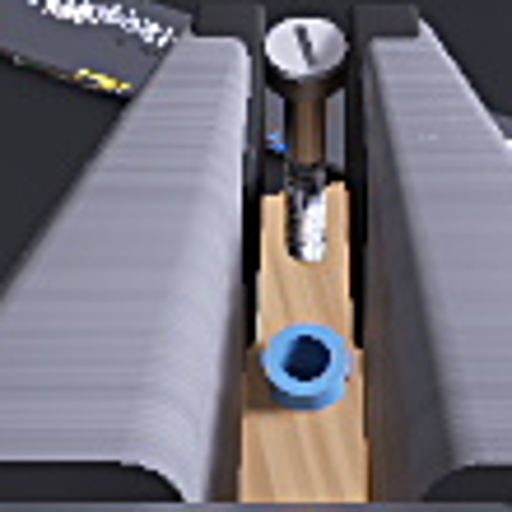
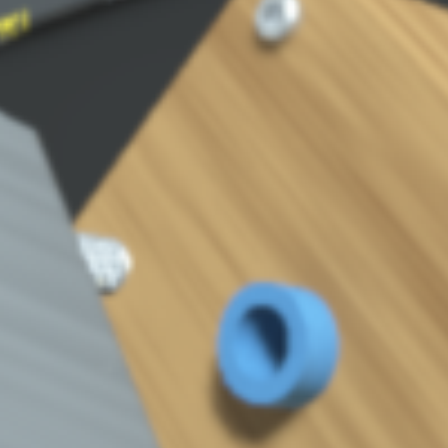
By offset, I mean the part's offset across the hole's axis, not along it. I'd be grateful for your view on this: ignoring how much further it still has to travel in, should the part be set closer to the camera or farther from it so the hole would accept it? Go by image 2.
closer

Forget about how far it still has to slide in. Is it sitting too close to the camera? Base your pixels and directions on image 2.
No

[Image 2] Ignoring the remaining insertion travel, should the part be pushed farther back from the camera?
No.

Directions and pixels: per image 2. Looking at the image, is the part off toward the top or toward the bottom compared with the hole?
It's off toward the top of the image.

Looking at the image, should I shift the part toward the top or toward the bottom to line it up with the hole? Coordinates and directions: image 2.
Shift it toward the bottom of the image.

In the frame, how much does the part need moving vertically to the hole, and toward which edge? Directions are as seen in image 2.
3.1 mm, toward the bottom edge
